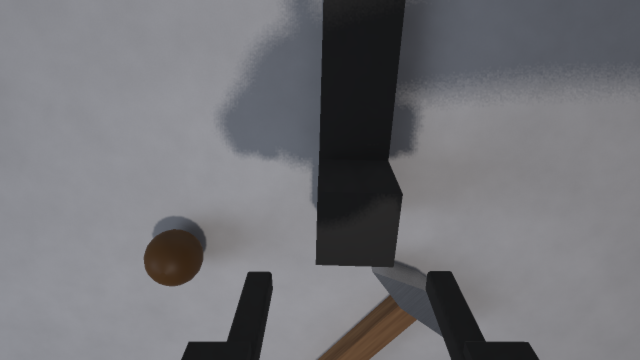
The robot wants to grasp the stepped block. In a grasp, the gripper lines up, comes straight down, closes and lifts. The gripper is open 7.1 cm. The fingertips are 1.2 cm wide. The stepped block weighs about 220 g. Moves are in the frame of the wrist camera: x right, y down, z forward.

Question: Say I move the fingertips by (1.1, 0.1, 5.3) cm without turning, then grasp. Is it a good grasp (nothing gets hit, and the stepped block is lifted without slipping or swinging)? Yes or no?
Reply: No

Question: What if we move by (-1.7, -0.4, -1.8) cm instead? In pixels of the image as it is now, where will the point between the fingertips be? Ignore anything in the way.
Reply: (310, 281)

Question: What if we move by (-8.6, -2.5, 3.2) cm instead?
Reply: (187, 218)

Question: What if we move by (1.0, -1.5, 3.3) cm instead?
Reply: (362, 237)

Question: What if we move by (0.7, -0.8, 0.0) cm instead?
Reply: (364, 263)

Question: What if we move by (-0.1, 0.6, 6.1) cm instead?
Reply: (339, 264)

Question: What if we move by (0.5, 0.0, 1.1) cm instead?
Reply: (358, 274)

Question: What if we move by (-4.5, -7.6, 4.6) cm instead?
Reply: (265, 130)

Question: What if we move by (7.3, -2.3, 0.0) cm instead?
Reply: (505, 230)
